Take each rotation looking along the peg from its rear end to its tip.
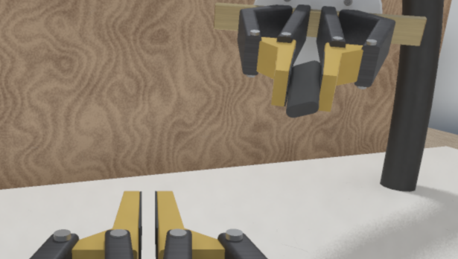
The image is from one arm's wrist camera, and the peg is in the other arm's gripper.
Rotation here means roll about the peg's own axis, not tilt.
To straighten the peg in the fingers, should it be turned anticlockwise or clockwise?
anticlockwise
